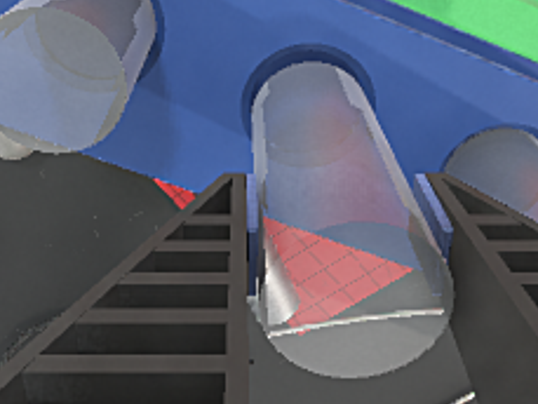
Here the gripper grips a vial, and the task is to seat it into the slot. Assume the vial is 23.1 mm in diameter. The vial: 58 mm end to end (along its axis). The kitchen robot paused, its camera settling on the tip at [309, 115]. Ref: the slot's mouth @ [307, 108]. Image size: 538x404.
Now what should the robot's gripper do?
It's lined up and straight, so slide it straight in.
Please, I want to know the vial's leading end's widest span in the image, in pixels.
104 px
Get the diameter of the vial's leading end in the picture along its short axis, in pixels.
94 px
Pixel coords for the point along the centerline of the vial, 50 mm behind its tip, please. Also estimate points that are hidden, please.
[346, 265]
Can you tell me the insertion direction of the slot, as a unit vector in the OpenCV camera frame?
[0.00, -0.42, 0.91]
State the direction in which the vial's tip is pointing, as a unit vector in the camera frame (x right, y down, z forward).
[0.00, -0.41, 0.91]
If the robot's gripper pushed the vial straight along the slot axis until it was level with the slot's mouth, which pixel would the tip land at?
[307, 109]
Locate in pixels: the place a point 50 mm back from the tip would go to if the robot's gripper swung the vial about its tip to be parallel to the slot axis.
[346, 267]
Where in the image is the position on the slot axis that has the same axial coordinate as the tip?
[309, 114]
